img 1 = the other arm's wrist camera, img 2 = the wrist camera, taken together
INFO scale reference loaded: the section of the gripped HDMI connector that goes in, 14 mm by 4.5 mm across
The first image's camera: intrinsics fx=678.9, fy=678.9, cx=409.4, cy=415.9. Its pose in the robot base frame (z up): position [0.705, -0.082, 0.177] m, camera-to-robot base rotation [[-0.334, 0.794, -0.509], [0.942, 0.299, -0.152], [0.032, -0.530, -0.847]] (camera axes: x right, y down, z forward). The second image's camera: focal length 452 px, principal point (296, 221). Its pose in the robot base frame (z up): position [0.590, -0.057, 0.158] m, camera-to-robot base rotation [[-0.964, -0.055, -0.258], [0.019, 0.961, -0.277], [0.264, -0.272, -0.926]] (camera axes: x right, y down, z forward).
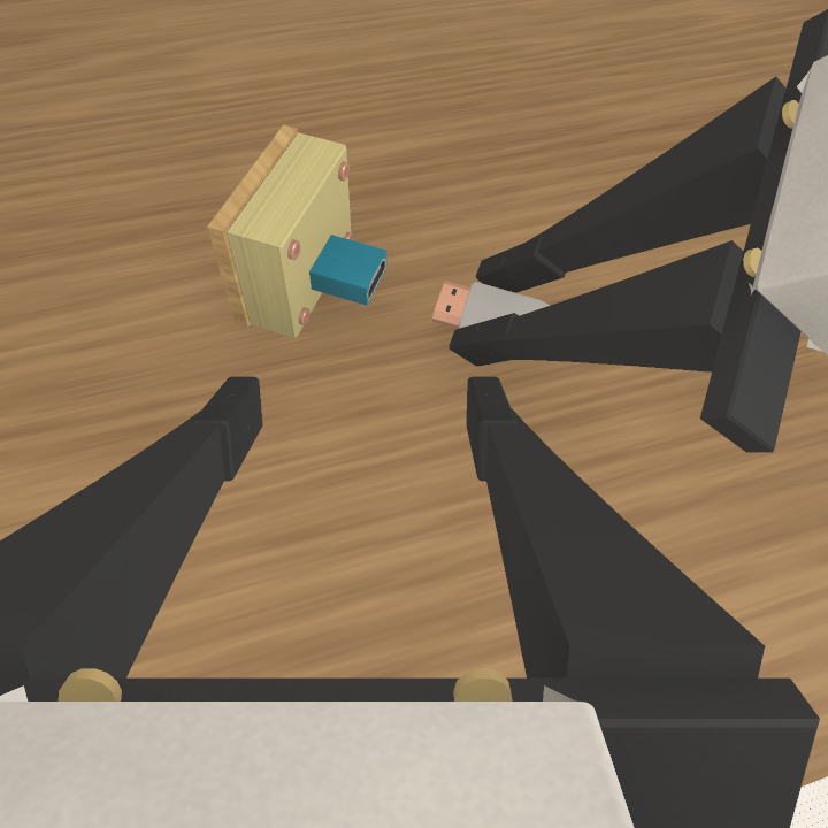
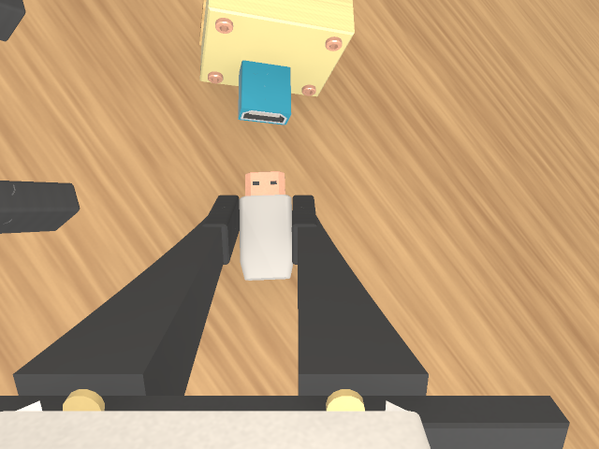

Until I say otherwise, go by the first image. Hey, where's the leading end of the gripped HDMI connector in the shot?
(438, 299)
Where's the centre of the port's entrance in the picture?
(376, 277)
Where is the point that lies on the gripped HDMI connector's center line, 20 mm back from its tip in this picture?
(498, 316)
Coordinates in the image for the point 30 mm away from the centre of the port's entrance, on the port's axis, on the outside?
(465, 303)
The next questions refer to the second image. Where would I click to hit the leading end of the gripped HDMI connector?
(264, 173)
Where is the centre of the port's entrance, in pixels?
(264, 116)
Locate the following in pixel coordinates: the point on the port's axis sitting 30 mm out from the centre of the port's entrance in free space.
(264, 195)
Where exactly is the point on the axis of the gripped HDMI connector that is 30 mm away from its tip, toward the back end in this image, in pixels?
(267, 257)
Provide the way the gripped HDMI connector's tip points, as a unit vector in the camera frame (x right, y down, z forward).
[-0.04, -0.97, 0.23]
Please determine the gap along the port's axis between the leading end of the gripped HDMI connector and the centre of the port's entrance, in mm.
21 mm
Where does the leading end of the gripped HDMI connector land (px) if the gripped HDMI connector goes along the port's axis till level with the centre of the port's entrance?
(264, 120)
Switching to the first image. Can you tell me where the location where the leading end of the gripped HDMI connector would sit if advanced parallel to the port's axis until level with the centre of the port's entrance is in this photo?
(377, 282)
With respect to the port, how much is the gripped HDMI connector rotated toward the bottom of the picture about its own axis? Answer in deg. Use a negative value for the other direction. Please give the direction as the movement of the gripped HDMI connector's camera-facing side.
15
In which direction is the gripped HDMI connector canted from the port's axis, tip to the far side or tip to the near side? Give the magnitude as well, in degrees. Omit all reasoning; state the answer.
Near side, 3°
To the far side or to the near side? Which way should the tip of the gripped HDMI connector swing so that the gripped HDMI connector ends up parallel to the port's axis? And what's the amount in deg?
Far side, 3°
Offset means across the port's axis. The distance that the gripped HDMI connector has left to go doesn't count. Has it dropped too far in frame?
Yes
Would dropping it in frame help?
No
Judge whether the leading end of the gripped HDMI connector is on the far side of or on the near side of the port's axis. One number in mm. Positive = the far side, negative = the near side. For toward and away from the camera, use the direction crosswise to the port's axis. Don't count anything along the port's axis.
3
